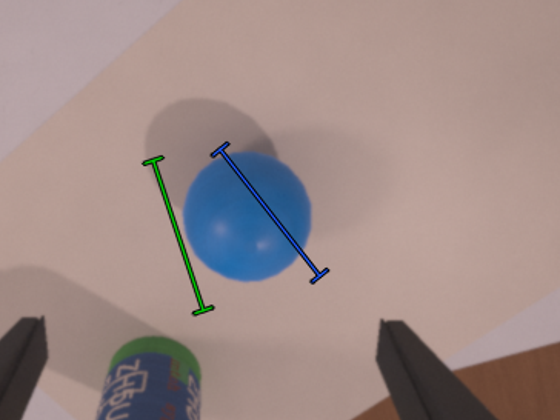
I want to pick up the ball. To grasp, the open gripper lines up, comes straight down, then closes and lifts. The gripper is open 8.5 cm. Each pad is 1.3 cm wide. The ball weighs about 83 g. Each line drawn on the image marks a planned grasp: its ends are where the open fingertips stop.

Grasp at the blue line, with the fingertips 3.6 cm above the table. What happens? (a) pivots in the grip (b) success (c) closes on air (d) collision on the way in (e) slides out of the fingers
b
